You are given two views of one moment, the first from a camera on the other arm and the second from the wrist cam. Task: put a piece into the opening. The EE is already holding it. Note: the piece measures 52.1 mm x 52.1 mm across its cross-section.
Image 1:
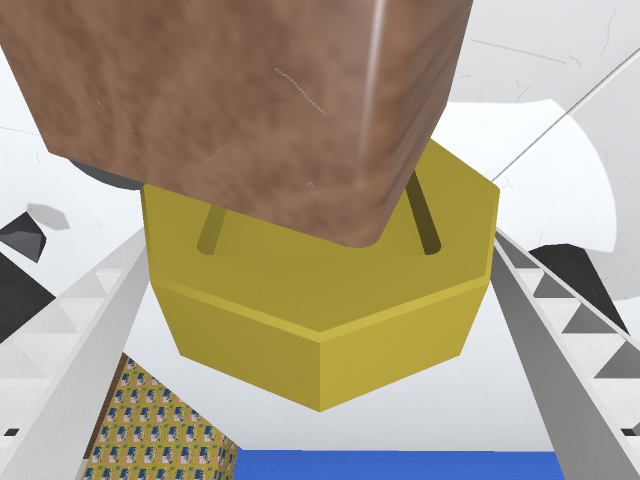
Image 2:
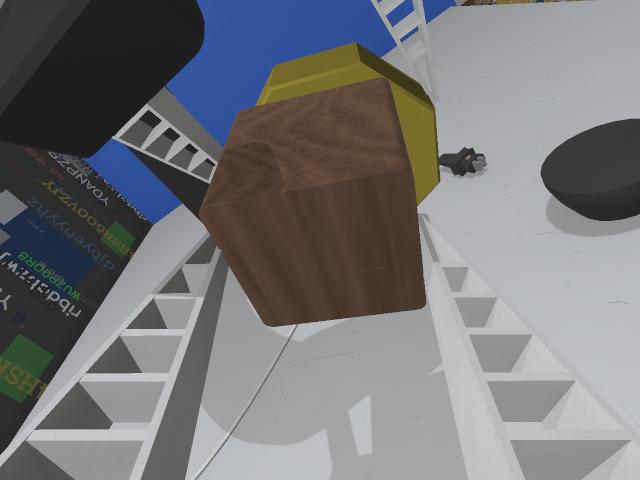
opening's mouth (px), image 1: (319,186)
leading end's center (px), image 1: (276,121)
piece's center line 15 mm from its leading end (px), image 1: (273,27)
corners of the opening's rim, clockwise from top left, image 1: (234,139), (403,139), (445,254), (193,254)
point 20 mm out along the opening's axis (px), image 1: (319,112)
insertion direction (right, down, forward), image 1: [0.00, 0.76, 0.65]
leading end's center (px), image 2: (326,161)
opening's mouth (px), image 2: (340,171)
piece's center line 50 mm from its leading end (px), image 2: (324,260)
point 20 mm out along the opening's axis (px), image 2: (342,196)
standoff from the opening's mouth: 27.0 mm
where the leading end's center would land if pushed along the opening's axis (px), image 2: (325,127)
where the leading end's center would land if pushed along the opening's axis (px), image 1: (285,237)
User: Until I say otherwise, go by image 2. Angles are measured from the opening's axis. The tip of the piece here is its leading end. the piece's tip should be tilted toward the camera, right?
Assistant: no
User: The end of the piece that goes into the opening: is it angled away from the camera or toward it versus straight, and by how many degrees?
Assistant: Toward the camera, 2°
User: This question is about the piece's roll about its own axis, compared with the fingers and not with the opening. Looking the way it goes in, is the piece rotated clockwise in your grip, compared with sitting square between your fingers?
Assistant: No
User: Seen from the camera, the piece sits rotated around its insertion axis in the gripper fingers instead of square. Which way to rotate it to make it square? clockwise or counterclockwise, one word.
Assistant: clockwise
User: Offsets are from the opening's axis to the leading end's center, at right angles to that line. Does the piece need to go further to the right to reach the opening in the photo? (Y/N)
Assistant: Y
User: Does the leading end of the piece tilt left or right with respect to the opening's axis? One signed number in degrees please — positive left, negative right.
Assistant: -2
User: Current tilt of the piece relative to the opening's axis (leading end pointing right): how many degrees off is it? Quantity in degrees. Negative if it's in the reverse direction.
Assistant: 2
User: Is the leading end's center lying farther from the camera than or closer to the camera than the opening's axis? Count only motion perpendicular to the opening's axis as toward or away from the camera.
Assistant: closer
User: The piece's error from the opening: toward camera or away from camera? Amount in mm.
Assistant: Toward camera, 21.6 mm.
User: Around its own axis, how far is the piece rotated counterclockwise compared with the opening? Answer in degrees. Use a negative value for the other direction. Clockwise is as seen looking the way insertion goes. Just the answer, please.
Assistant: -24
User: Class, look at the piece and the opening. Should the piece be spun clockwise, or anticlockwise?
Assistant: anticlockwise
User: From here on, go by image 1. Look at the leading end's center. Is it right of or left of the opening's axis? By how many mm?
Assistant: left, 8.6 mm
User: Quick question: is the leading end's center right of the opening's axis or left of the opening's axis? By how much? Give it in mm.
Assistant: left, 8.6 mm
